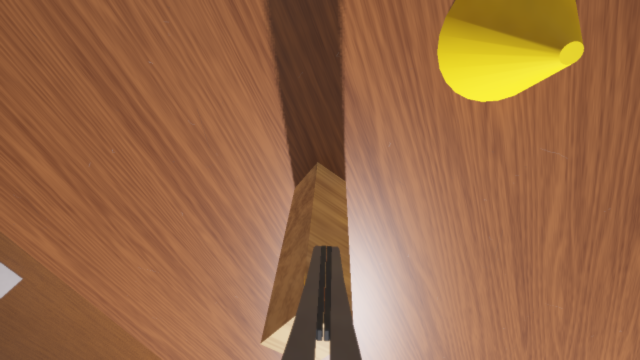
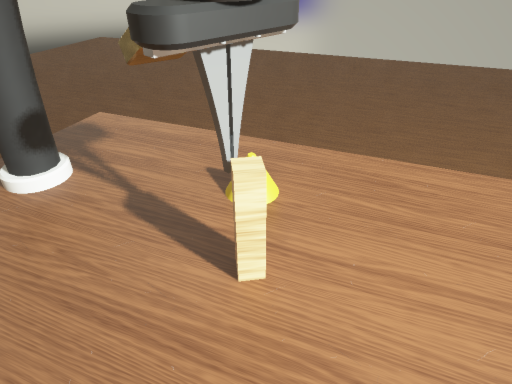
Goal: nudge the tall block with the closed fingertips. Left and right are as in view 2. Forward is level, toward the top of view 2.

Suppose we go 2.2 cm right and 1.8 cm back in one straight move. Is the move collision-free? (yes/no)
no
